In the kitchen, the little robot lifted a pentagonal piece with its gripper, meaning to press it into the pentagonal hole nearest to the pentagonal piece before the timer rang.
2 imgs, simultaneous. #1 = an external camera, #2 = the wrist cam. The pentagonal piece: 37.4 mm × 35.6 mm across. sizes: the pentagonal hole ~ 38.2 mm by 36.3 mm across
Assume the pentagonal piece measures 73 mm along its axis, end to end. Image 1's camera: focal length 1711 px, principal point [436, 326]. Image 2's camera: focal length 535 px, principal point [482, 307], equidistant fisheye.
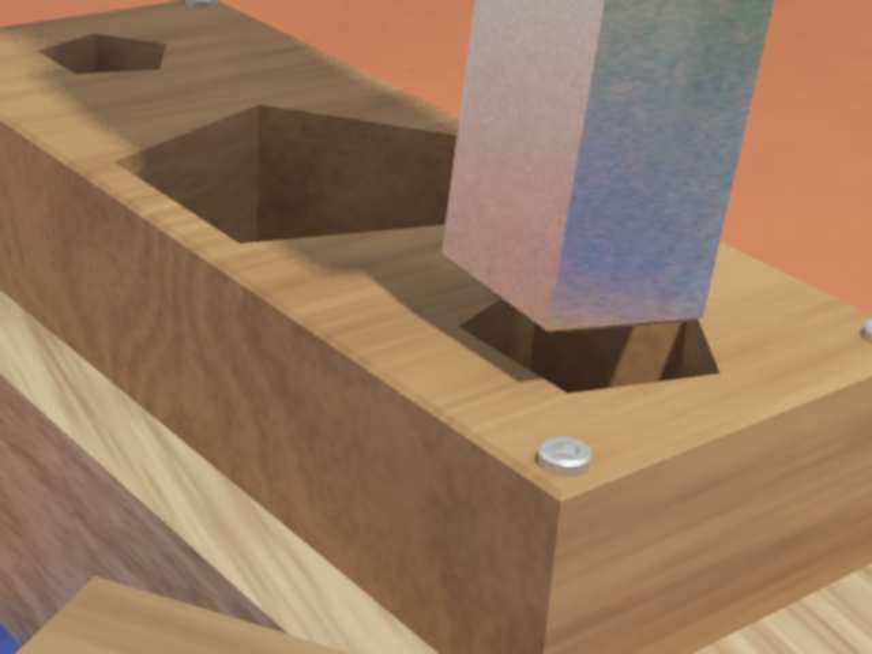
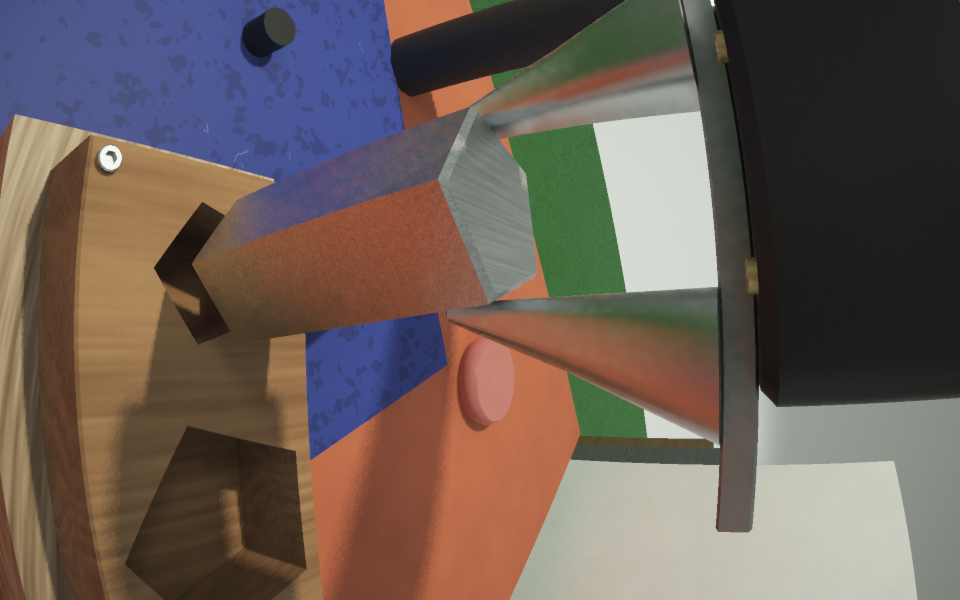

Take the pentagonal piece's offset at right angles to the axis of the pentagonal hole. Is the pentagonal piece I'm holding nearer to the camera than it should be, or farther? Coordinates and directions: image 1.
It's nearer than it should be.

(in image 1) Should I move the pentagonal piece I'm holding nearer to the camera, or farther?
I should move it farther.

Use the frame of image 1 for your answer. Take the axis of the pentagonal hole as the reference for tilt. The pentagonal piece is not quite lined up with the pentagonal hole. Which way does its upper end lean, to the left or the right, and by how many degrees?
To the right, 3°

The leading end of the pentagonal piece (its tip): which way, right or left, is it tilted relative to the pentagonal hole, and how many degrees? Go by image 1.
Left, 3°

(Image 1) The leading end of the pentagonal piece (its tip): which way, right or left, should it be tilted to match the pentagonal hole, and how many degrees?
Right, 3°

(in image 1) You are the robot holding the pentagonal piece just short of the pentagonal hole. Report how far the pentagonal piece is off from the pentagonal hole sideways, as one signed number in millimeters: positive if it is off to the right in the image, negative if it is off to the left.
-3.3 mm

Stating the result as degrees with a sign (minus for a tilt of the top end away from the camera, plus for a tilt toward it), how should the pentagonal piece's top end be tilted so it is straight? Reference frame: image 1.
-4°

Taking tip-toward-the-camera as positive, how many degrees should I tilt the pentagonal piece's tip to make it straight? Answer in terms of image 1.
4 degrees

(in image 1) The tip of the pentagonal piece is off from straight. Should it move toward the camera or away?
toward
